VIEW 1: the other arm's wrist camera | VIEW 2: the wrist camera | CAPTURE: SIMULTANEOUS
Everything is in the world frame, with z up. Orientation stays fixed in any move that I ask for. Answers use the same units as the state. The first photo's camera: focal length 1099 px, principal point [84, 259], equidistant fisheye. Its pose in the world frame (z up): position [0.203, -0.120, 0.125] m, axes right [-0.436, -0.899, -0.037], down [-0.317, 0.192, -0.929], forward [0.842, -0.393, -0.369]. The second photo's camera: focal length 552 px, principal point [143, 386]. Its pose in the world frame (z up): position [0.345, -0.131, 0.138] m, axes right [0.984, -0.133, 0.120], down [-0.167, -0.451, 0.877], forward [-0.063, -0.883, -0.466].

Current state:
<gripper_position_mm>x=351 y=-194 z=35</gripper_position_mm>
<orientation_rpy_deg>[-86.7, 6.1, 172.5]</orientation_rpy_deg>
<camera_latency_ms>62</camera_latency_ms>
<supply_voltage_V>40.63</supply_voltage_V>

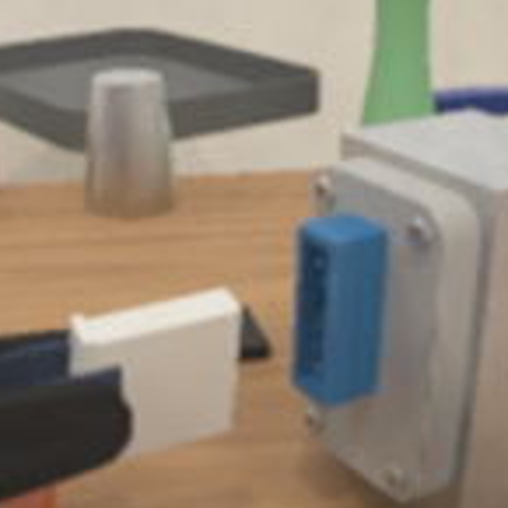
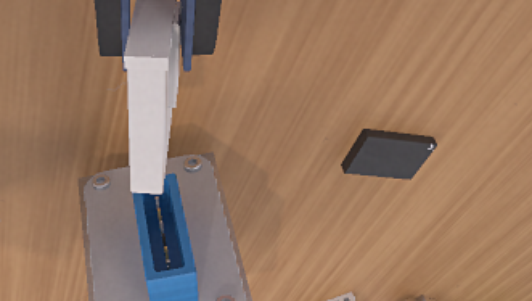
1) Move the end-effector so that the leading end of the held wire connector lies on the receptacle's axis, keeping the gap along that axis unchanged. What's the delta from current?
x=0 y=0 z=4

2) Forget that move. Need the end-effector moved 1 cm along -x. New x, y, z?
x=341 y=-194 z=35
